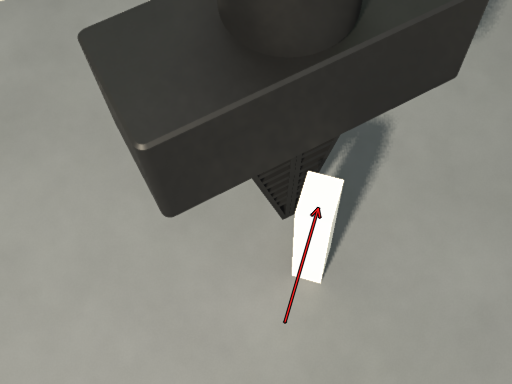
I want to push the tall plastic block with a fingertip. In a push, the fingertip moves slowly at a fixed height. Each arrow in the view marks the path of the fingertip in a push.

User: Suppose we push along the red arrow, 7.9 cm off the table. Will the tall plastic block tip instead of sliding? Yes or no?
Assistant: Yes
